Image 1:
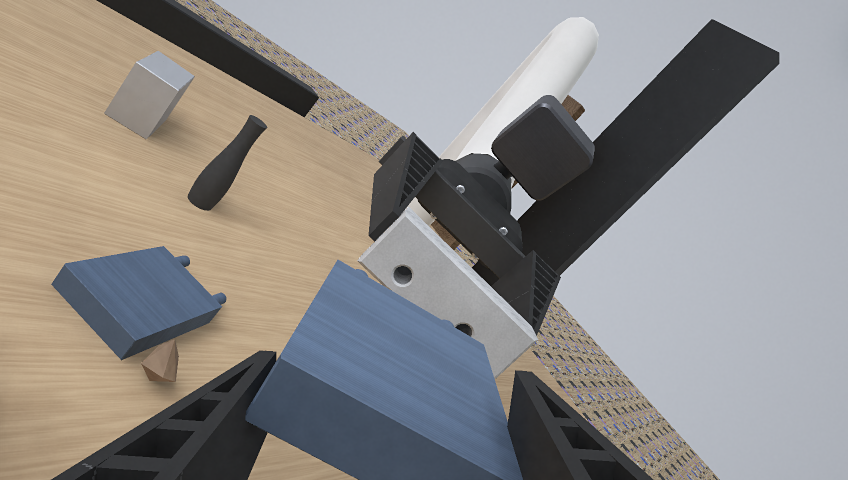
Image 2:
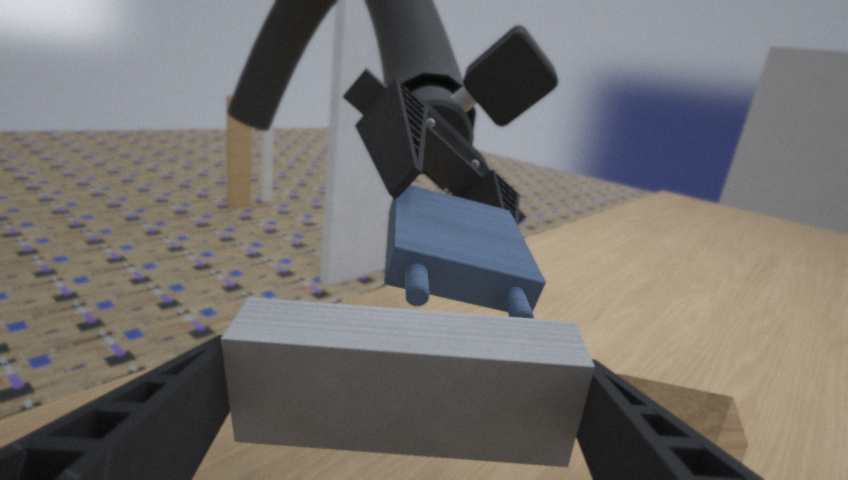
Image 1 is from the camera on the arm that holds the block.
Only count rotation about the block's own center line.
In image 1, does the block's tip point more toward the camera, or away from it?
Away
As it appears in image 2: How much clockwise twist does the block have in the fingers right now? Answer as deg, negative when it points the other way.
-26.7
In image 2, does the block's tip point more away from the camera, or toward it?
Toward
